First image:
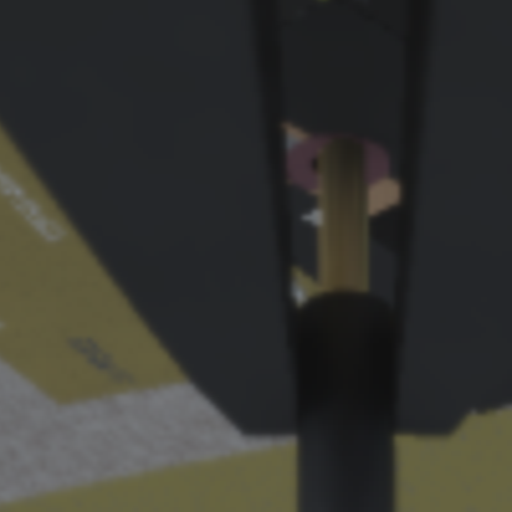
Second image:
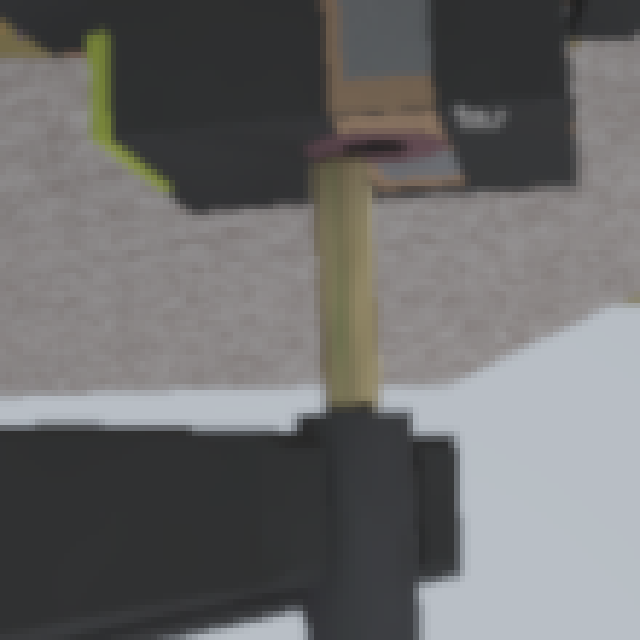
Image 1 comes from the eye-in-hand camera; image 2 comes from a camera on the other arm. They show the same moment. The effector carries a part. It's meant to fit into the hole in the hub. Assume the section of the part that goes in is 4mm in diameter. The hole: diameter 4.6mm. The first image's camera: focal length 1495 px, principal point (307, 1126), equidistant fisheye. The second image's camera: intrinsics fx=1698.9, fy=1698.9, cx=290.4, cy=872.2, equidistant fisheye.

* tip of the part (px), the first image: (343, 146)
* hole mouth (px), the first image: (336, 164)
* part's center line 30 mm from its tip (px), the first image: (346, 437)
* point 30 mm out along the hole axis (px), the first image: (337, 451)
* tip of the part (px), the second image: (339, 158)
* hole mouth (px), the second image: (376, 147)
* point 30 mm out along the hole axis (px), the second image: (397, 586)
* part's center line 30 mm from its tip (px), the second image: (361, 589)
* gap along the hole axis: 0.2 mm
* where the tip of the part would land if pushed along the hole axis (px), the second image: (339, 156)
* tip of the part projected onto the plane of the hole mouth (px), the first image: (343, 144)
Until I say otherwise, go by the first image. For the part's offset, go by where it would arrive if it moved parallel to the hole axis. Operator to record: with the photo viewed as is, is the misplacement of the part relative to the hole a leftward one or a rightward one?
Rightward
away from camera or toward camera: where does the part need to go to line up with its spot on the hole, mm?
away from camera, 3.2 mm
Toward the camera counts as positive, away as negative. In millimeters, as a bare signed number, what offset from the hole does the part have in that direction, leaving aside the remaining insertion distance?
3.2
